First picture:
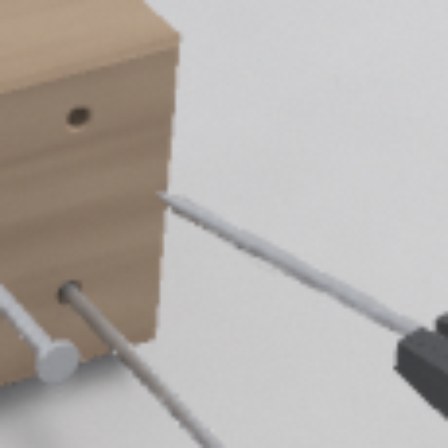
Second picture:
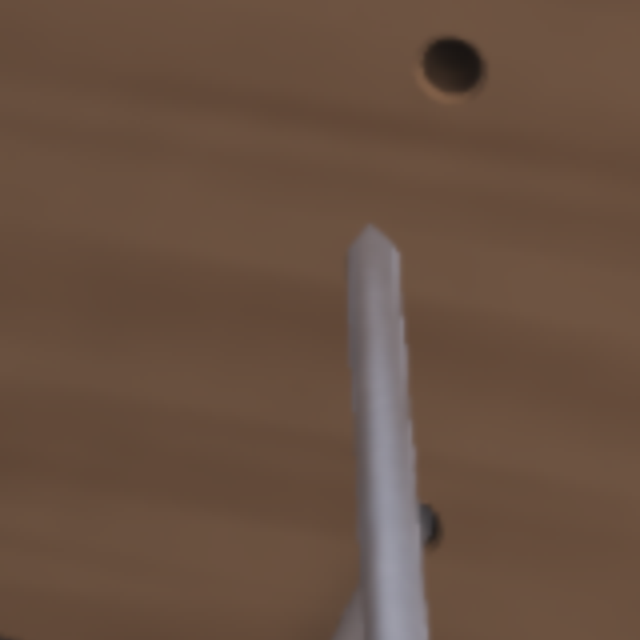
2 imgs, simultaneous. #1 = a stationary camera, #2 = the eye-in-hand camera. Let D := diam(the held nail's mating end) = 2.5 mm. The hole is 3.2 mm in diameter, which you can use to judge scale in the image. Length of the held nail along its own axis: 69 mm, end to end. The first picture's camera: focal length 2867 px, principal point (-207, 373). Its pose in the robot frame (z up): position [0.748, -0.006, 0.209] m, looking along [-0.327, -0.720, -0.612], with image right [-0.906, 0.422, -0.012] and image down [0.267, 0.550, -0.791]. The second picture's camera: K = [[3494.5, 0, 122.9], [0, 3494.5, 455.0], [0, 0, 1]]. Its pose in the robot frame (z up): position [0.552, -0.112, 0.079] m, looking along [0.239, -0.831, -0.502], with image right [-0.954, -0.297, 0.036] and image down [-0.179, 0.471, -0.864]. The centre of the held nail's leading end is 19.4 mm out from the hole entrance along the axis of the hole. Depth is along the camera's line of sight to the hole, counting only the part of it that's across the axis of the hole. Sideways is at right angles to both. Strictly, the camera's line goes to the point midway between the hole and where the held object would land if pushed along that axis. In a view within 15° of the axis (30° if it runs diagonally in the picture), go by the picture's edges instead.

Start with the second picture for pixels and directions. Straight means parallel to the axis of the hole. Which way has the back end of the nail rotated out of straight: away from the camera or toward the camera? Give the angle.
Toward the camera, 8°
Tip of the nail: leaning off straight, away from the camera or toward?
Away
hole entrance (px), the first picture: (79, 118)
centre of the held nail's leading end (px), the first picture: (158, 193)
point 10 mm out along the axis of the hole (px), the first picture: (118, 156)
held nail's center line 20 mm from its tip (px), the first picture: (277, 257)
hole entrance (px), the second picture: (450, 69)
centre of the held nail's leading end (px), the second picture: (370, 227)
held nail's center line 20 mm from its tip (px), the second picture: (381, 418)
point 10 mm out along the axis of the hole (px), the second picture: (407, 144)
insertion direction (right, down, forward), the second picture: [0.30, -0.47, 0.83]
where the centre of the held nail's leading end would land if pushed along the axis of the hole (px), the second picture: (458, 73)
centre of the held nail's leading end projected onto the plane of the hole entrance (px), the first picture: (82, 118)
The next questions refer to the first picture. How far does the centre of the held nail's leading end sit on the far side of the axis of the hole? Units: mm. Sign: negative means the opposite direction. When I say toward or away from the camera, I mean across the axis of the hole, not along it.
0
